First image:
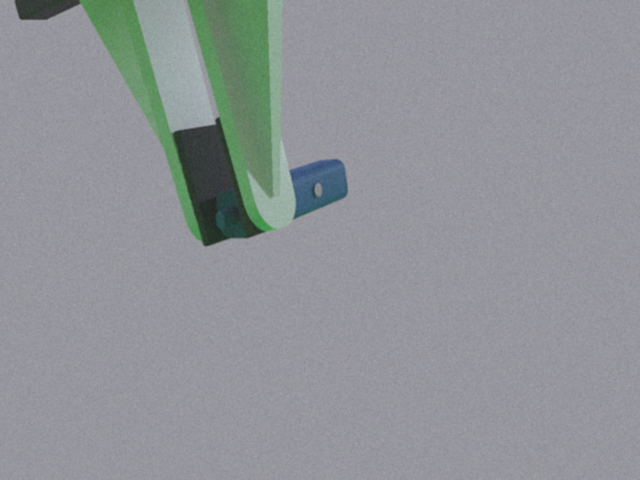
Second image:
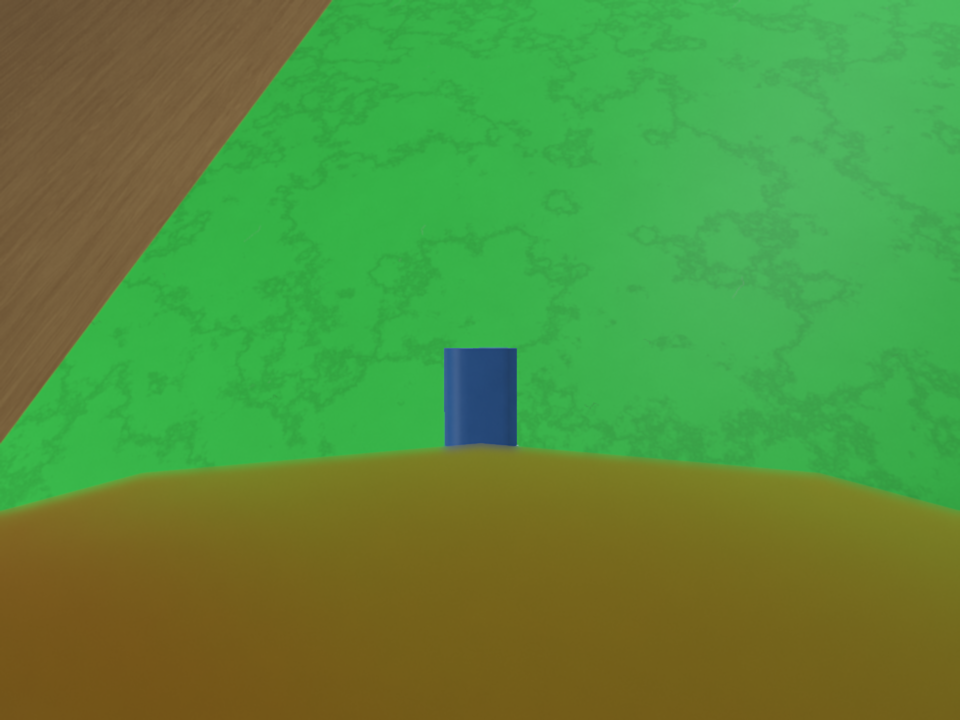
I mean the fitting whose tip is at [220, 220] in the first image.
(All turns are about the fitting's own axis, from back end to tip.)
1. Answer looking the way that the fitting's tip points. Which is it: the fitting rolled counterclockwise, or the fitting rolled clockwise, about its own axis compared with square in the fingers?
Counterclockwise
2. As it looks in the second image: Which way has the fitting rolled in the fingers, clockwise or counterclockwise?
Counterclockwise
